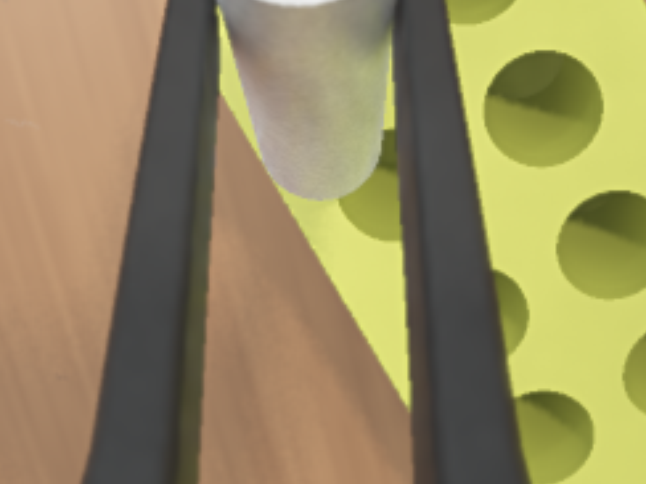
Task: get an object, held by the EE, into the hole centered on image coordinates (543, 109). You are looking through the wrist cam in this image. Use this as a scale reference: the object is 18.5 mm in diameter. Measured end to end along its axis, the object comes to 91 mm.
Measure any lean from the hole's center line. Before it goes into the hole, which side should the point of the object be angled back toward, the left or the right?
It should be angled back toward the right.

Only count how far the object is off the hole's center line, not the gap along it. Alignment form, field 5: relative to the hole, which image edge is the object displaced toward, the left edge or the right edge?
Left edge

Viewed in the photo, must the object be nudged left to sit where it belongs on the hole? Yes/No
No

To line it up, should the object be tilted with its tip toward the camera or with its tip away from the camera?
Tilt it 29° with its tip toward the camera.

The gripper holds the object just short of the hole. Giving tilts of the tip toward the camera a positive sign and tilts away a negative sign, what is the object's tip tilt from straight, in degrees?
-29°

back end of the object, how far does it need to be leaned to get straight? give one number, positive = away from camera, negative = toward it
+29°
